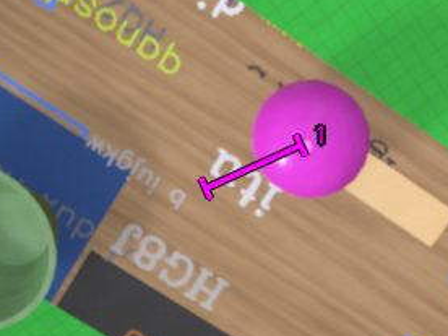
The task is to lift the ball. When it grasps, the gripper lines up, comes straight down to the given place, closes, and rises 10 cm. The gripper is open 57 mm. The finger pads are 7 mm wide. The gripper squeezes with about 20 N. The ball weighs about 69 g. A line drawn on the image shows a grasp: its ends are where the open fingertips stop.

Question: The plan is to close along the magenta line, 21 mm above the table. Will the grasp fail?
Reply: Yes.
